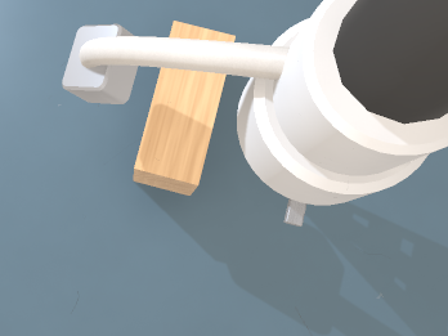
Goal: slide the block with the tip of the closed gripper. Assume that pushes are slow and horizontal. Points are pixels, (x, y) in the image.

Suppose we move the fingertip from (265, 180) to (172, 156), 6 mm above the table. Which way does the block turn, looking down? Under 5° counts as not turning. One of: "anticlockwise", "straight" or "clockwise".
clockwise
